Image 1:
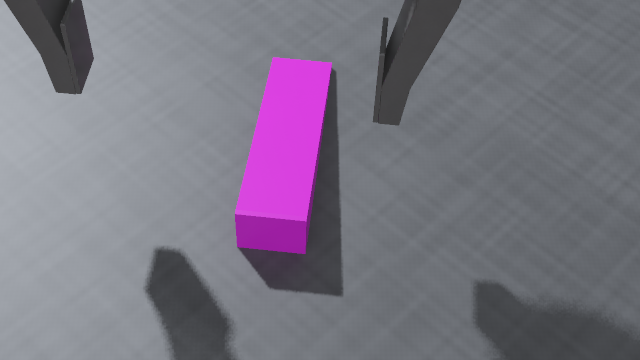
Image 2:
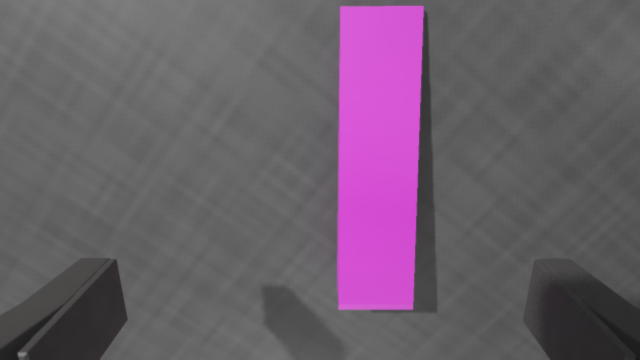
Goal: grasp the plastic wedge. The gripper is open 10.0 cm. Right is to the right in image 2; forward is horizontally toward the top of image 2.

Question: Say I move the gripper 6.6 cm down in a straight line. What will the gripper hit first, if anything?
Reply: The table
